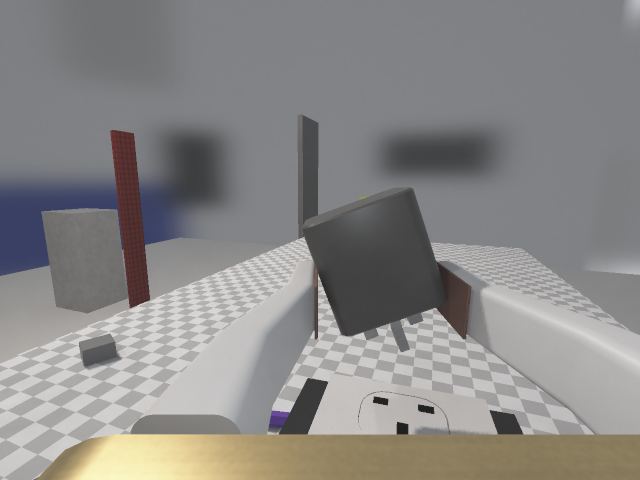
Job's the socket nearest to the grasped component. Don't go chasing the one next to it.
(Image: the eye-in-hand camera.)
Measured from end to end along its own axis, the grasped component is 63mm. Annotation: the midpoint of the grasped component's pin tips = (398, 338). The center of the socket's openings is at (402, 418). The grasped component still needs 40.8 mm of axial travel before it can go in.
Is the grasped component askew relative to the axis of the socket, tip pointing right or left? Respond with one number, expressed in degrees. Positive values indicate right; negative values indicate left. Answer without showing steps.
+20
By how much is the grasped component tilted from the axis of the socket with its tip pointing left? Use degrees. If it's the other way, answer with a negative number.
-20
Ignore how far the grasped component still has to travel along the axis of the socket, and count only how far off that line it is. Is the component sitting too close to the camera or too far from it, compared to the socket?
Too close
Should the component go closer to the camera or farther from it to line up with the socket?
Farther
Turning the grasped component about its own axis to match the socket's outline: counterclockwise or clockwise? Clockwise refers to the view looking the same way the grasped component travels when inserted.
Clockwise
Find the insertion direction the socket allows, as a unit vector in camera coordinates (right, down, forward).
[-0.01, 0.98, 0.18]
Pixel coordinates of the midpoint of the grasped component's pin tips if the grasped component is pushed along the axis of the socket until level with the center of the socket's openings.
(394, 418)
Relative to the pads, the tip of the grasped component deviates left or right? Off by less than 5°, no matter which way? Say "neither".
Right
